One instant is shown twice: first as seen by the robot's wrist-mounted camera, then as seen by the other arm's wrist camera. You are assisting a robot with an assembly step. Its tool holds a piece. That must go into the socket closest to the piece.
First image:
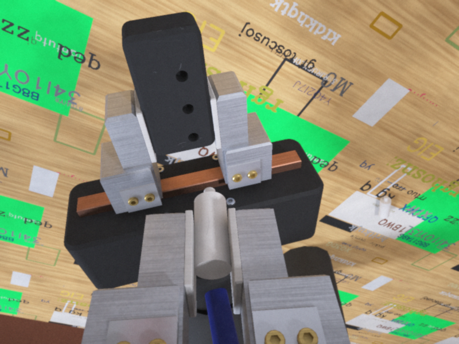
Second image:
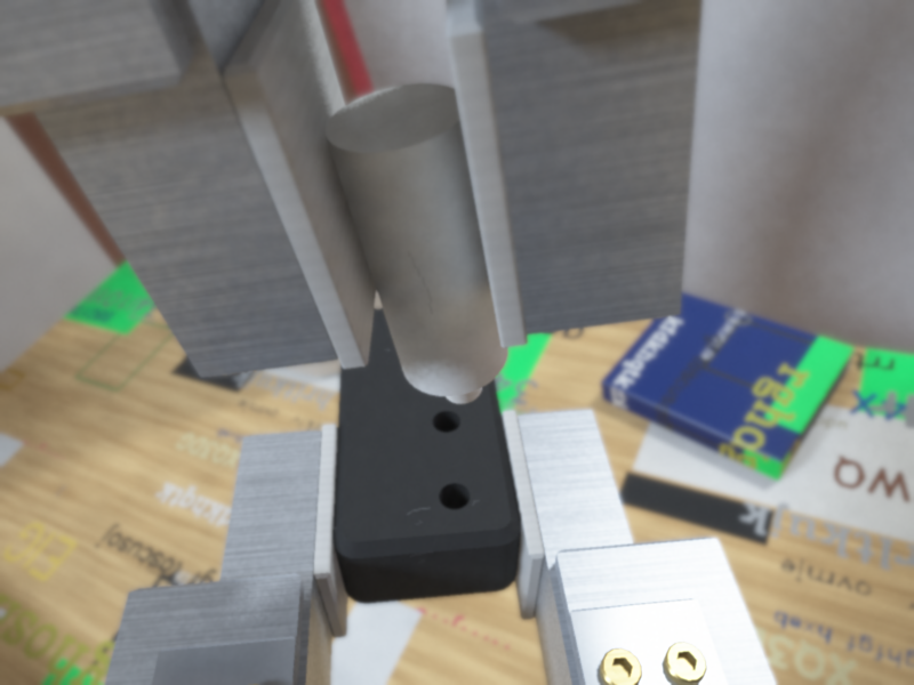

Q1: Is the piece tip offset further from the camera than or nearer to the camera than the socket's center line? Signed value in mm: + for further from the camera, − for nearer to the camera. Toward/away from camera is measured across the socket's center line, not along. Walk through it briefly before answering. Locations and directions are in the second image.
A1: The second image: tip at [463, 389], socket at [454, 496]
The first image: tip at [209, 191], socket at [193, 137]
Let g be the gap along the axis, d the offset away from the second image's camera, and s the offset to the right in the second image
s ≈ 1.4 mm
In the second image it looks 12.4 mm out along the axis: 0.56 g + 0.83 d - 0.01 s = 12.4
In the first image it looks 22.1 mm out along the axis: 0.62 g - 0.78 d + 0.11 s = 22.1
Solving: g = 29.3 mm, d = -4.8 mm
=> -4.8
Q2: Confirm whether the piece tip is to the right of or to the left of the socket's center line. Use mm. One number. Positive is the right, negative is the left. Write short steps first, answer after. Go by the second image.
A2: Tip at [463, 389], socket at [454, 496]
Gap along the axis ≈ 29.3 mm
Pushed straight in, it lands at [464, 524]
Its miss has a component of 9.1 px to the right
Scale that way ≈ 6.62 px/mm
Offset = 9.1 / 6.62 = 1.4 mm
=> 1.4
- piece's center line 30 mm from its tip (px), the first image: [212, 256]
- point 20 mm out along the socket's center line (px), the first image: [201, 166]
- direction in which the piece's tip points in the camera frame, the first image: [-0.07, -0.70, 0.71]
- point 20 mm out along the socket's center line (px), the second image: [452, 410]
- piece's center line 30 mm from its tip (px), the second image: [408, 167]
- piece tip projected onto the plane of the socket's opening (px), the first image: [197, 145]
